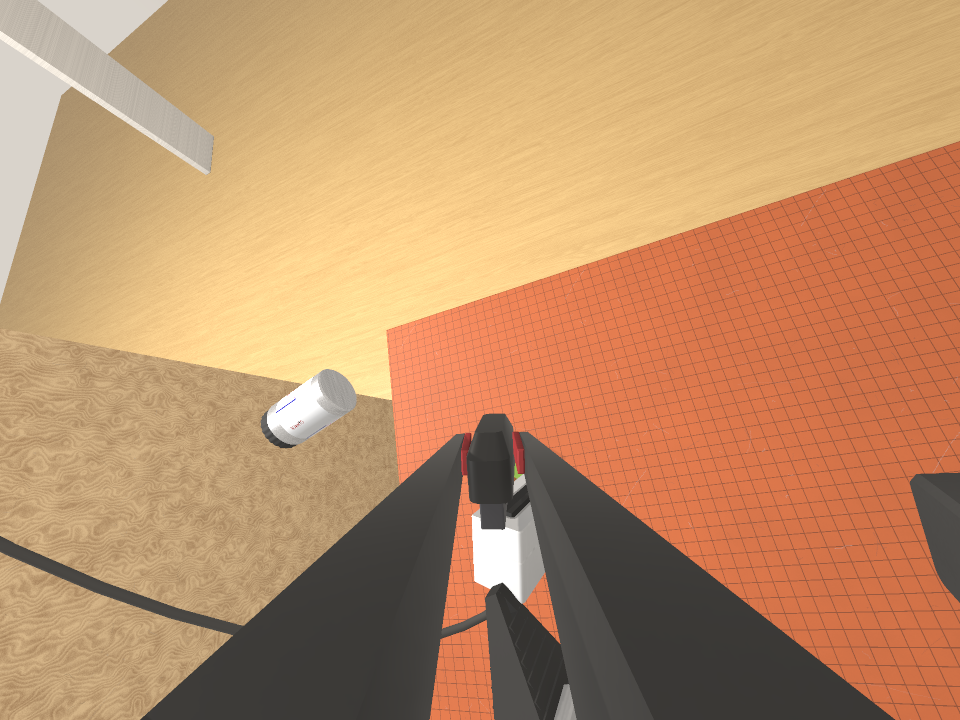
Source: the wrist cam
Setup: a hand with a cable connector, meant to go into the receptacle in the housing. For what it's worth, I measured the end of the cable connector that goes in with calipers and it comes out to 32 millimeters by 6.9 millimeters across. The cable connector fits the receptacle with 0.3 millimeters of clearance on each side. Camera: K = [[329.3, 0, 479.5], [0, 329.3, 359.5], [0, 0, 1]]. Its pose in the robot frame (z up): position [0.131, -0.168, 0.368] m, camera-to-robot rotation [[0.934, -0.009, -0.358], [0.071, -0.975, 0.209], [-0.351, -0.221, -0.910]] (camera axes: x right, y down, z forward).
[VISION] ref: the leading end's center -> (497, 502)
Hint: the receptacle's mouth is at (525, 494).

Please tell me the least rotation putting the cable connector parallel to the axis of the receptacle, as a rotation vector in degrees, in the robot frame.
[1, 1, -2]
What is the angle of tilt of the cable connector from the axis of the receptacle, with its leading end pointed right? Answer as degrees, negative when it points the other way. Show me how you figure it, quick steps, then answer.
Leading end at (497, 502)
20 mm back along its center line: (493, 443)
If it were straight, that would be at (495, 443)
The difference has a component of 1.9 px left
At about 3.06 px/mm, that's 1.9 / 3.06 = 0.6 mm
Its tail end leans asin(0.6 / 20) = 2° that way, so its leading end points right
Answer: 2
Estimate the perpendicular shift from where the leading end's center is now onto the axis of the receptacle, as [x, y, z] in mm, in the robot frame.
[5.5, 5.3, -16.5]
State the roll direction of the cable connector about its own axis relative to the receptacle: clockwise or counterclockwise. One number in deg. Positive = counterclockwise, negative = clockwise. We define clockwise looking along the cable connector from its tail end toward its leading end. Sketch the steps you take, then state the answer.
Across its leading end, its midline runs from (486, 502) to (507, 502)
Matched to the receptacle, that would run from (488, 500) to (506, 504)
So it's rolled about 28° counterclockwise
Answer: 28
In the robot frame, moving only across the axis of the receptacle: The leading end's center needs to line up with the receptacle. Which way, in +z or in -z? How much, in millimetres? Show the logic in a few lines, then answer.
Move right ≈ 10.1 mm, along [0.96, 0.08, -0.27]
Move away from the camera ≈ 15.1 mm, along [-0.28, 0.29, -0.92]
z: 10.1 × -0.27 + 15.1 × -0.92 = -16.6 mm
Answer: 16.6 mm -z
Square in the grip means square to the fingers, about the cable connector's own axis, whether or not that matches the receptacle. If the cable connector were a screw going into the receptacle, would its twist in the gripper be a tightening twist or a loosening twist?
It would be a tightening twist of 6 degrees.
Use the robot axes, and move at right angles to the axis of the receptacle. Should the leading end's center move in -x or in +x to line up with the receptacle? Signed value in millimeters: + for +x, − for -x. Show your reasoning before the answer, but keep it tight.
Move right ≈ 10.1 mm, along [0.96, 0.08, -0.27]
Move away from the camera ≈ 15.1 mm, along [-0.28, 0.29, -0.92]
x: 10.1 × 0.96 + 15.1 × -0.28 = 5.5 mm
Answer: 5.5
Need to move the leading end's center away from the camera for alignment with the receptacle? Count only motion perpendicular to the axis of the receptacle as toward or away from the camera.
yes
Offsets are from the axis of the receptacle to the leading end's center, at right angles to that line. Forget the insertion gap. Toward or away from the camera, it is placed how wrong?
Too much toward the camera
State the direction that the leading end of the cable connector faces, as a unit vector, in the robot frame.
[0.04, -0.96, -0.29]
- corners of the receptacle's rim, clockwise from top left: (494, 512), (535, 476), (552, 480), (513, 518)
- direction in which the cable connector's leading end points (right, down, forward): [0.07, 1.00, 0.05]
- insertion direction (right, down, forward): [0.04, 1.00, 0.08]
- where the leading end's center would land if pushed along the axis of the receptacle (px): (497, 516)
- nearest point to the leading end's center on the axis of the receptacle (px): (525, 481)
